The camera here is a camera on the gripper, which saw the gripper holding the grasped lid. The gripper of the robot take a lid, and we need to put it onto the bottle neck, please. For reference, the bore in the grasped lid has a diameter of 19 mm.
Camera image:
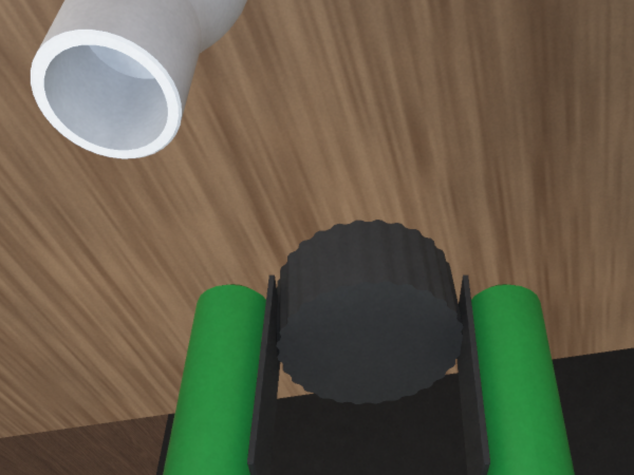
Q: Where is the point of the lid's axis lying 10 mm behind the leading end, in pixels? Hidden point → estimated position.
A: [370, 342]

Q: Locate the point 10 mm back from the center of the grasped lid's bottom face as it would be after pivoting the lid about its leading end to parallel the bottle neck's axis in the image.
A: [364, 344]

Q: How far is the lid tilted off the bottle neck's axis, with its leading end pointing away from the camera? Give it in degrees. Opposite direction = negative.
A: 4

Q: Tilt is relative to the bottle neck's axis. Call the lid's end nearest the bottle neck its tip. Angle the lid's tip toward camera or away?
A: toward

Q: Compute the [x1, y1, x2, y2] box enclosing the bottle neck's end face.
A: [29, 31, 180, 160]

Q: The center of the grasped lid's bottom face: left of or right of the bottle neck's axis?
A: right

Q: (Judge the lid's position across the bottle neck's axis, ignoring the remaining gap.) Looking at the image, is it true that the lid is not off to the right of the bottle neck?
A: No

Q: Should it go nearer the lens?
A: Yes

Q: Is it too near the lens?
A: No

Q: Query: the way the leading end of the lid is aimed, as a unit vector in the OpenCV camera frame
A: [-0.07, -0.76, 0.65]

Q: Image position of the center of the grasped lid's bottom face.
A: [364, 287]

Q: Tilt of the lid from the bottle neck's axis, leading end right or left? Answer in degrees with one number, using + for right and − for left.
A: -3

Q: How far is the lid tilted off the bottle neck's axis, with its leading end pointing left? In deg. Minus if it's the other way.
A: 3

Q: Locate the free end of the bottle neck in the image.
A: [107, 100]

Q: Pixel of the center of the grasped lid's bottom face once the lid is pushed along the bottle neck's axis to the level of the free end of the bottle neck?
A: [365, 224]

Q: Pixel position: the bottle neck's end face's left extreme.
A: [30, 84]
